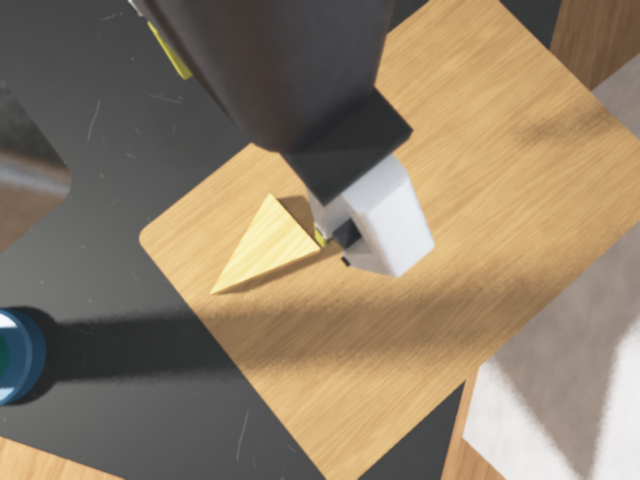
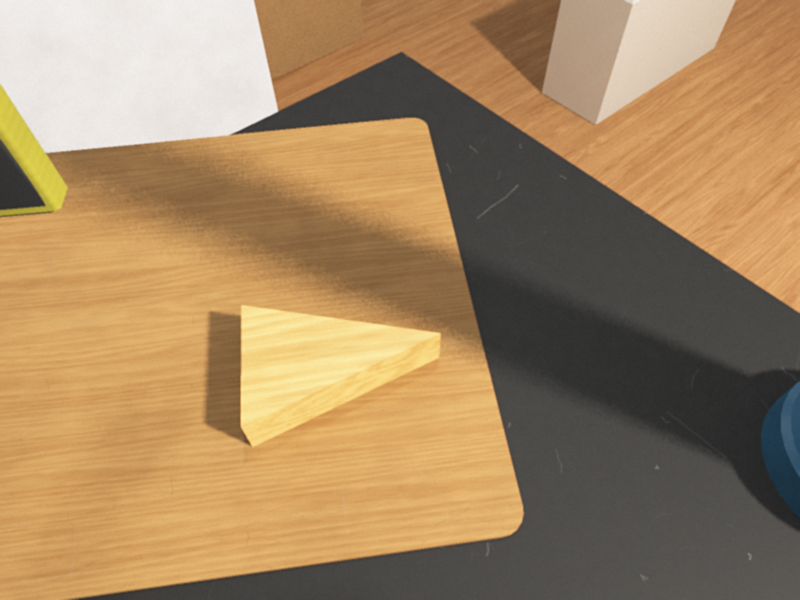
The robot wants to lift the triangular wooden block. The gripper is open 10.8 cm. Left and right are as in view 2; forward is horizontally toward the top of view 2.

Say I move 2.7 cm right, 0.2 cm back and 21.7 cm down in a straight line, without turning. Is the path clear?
No
